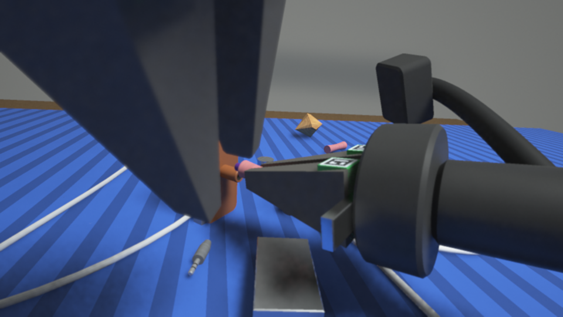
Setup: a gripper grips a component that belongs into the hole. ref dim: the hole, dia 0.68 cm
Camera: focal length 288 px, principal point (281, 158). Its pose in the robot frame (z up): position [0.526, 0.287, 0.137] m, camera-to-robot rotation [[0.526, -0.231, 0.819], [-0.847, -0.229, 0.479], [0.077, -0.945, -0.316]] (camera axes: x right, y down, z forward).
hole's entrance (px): (239, 176)
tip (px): (237, 166)
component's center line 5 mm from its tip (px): (241, 168)
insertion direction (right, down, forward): [-0.85, -0.23, 0.48]
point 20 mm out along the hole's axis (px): (259, 182)
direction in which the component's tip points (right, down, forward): [-0.83, -0.23, 0.51]
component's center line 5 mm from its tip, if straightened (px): (242, 168)
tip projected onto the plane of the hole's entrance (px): (232, 165)
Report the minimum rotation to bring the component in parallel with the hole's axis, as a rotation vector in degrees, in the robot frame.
[0, 0, 2]
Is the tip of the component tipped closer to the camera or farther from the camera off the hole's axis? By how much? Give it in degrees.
Hard to tell from this view: probably between 15° closer and 21° farther. I'd look again from closer, or from another side.
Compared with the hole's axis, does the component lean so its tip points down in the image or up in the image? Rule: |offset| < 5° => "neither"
neither
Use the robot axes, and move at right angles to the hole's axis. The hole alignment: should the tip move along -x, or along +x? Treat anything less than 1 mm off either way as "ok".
+x
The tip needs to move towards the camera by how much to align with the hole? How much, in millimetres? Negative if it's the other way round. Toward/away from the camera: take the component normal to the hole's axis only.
-14.6
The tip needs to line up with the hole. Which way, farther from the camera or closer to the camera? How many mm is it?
farther, 14.6 mm
